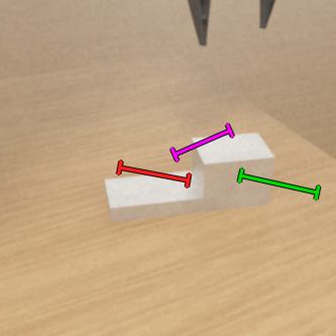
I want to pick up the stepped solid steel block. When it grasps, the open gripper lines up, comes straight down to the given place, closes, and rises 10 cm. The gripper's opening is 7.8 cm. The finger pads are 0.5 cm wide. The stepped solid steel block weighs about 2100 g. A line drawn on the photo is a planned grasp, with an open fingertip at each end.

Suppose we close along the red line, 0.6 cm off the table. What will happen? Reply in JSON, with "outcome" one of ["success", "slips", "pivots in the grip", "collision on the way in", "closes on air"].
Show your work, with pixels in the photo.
Open fingertips: [119, 167] and [188, 180]
Way in: a finger hits the stepped solid steel block at [192, 138].
Answer: {"outcome": "collision on the way in"}
